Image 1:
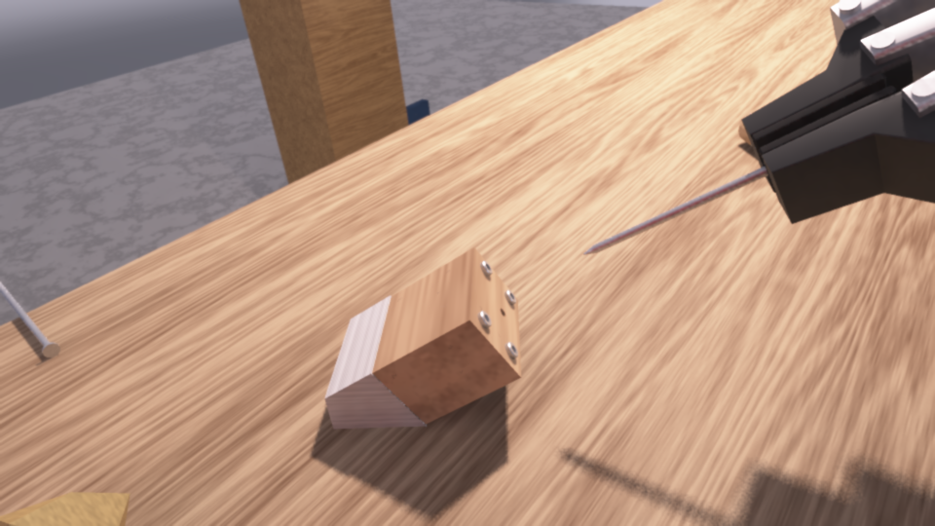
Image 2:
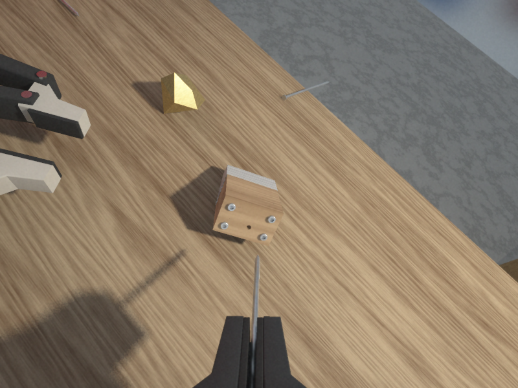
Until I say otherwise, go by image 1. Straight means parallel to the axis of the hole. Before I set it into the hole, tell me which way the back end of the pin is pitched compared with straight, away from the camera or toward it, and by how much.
Toward the camera by 3°
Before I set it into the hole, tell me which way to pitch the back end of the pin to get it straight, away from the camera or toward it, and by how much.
Away from the camera by 3°
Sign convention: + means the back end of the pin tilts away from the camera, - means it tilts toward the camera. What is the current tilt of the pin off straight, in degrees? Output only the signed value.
-3
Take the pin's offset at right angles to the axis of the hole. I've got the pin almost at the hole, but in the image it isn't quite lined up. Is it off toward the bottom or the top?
top
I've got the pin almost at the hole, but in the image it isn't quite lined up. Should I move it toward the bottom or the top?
bottom
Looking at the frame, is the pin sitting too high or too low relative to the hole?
Too high
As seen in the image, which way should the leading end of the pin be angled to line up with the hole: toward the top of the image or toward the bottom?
bottom
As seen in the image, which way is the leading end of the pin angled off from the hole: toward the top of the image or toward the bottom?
top
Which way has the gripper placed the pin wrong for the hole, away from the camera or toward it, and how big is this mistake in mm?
Away from the camera, 1 mm.
